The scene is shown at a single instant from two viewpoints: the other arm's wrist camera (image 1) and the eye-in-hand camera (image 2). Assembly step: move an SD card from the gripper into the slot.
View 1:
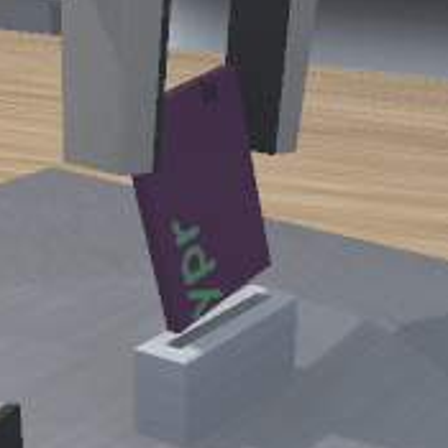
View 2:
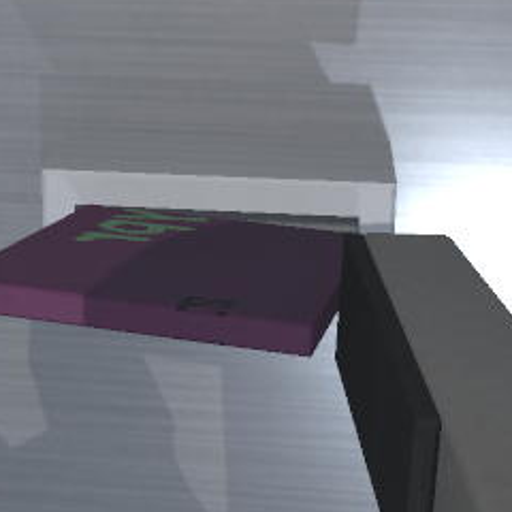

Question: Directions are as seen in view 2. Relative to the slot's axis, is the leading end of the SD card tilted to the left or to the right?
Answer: Right
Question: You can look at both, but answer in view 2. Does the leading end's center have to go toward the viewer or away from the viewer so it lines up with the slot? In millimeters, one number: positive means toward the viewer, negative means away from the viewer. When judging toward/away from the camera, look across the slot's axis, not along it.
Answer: -0.8
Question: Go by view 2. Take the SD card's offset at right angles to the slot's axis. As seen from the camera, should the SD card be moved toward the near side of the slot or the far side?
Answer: far
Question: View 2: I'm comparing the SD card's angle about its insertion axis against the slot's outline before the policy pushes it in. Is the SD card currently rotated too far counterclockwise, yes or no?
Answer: No.
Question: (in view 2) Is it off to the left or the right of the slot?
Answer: right
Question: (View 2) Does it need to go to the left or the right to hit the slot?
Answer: left
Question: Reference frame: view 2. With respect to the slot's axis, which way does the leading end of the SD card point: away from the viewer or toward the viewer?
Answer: Away
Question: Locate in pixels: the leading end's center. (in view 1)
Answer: (222, 297)
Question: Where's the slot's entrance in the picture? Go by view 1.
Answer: (221, 319)
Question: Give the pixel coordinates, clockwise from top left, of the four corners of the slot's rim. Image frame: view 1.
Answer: (164, 344), (257, 292), (272, 296), (180, 349)
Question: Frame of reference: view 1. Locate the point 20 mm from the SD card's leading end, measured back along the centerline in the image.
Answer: (196, 170)
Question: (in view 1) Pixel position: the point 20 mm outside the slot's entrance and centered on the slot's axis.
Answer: (224, 190)
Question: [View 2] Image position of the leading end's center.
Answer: (225, 230)
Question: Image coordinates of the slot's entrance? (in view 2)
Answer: (214, 225)
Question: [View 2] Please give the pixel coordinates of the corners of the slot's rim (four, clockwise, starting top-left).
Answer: (74, 204), (359, 217), (358, 247), (74, 233)
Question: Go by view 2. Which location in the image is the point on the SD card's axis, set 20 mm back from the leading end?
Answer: (168, 278)
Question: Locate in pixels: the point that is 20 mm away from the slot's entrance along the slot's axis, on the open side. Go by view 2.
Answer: (195, 312)
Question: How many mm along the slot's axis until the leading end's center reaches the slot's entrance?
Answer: 3.0 mm
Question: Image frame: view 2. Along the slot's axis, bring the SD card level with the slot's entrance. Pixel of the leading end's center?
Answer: (227, 219)
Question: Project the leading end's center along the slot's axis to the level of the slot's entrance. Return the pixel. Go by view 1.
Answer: (222, 315)
